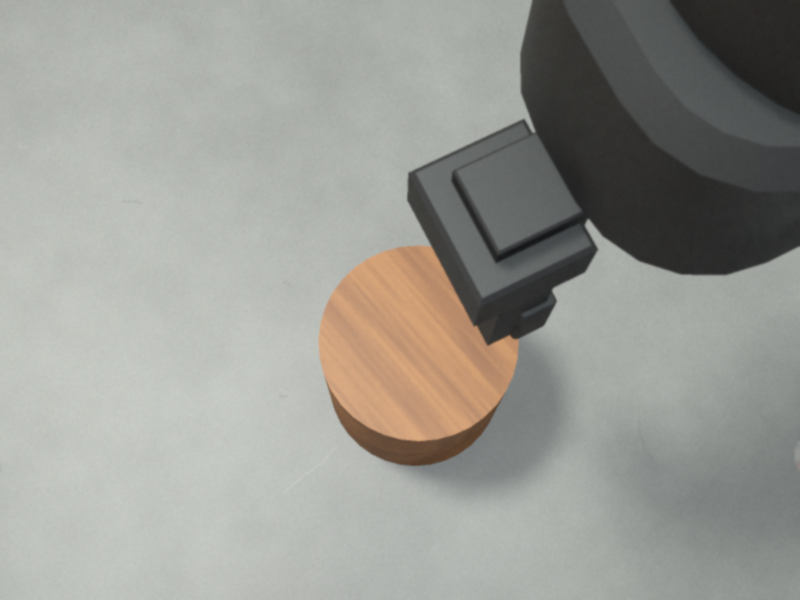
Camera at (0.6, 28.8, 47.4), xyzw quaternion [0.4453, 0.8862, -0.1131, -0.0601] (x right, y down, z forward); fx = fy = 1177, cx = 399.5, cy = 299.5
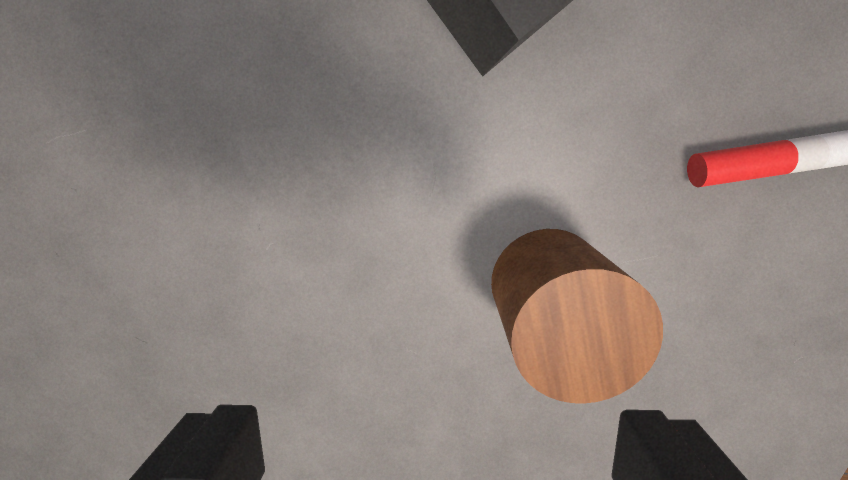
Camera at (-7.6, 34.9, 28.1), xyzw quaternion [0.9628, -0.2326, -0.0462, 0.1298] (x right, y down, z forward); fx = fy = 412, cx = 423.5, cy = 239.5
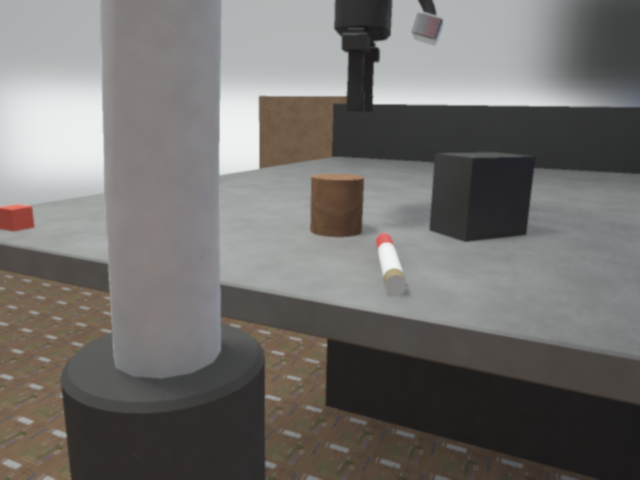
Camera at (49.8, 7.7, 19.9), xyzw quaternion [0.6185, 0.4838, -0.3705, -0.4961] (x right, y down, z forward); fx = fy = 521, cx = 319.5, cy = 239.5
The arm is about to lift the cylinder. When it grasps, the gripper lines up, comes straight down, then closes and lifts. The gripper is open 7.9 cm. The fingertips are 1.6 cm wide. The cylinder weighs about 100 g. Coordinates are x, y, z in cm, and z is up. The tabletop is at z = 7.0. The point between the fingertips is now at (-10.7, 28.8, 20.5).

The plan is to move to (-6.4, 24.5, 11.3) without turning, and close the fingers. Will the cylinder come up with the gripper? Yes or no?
Yes

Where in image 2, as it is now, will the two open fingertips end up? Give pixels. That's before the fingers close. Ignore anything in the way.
(476, 325) and (655, 326)

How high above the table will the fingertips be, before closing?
4.3 cm

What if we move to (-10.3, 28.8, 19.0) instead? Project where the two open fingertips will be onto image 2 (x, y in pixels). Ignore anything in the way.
(298, 391) and (606, 395)

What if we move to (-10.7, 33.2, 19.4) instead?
(174, 257) and (523, 258)

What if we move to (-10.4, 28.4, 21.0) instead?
(272, 465) and (645, 471)
